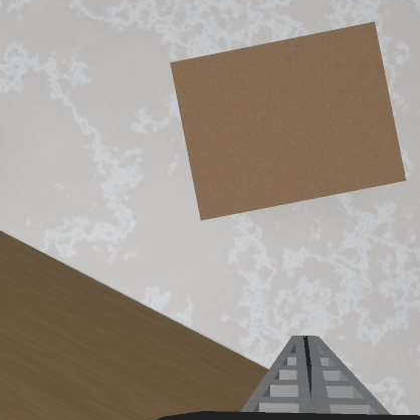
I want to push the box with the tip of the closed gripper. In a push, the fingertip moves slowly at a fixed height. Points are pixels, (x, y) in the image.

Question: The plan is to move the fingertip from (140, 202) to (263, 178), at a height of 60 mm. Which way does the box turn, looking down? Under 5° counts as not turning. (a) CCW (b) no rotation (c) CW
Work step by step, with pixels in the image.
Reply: In the image, it goes mostly right.
The center of mass is at (287, 133).
The push's line passes below the center of mass.
Pushing right, below the center of mass, turns it counterclockwise.
Answer: a
